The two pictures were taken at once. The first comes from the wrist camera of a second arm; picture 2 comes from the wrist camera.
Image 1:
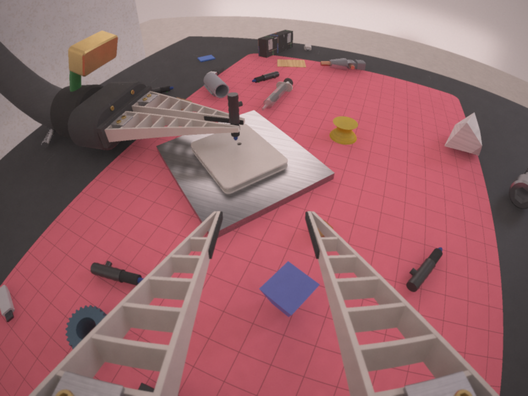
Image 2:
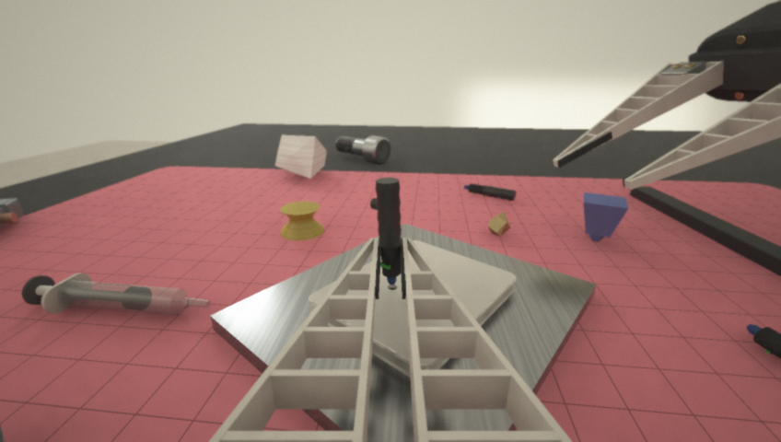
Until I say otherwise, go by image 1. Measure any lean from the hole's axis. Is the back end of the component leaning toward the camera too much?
No
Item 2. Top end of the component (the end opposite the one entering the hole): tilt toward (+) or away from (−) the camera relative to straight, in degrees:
-2°
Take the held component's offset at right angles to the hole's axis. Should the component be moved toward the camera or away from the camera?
toward the camera
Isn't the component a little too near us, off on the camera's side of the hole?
No
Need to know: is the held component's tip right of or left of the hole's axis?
Left
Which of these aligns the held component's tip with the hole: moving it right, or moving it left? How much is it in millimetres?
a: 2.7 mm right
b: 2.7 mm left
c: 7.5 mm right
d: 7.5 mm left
a
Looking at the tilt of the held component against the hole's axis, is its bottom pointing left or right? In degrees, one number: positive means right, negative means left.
-1
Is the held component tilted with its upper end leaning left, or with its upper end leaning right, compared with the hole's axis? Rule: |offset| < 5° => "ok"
ok
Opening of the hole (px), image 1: (239, 143)
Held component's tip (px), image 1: (235, 139)
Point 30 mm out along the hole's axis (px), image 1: (236, 114)
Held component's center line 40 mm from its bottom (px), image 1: (233, 99)
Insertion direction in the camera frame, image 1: [0.02, 0.69, 0.72]
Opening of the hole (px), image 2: (392, 287)
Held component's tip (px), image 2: (392, 283)
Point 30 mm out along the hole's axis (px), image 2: (392, 222)
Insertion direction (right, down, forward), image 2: [0.00, 0.93, 0.38]
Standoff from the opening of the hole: 3.8 mm
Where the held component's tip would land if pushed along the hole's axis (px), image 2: (392, 291)
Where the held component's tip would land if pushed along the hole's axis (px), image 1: (236, 143)
